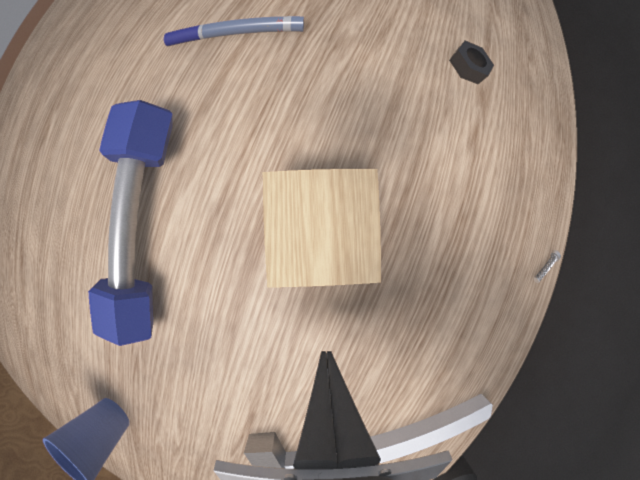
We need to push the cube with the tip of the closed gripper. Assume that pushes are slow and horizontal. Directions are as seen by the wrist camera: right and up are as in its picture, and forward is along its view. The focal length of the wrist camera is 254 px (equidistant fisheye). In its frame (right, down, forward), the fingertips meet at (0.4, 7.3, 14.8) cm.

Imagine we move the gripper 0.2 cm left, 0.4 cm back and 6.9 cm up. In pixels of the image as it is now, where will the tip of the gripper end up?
(323, 246)

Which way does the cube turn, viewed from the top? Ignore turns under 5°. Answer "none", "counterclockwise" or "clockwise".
none

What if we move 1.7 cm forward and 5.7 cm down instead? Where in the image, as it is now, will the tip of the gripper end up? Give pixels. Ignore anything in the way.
(324, 408)

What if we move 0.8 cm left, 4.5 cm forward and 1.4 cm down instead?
(314, 346)

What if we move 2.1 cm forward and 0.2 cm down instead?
(325, 345)

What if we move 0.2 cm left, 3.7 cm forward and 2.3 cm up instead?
(322, 305)

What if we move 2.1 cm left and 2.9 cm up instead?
(290, 312)

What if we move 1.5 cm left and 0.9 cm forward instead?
(303, 349)
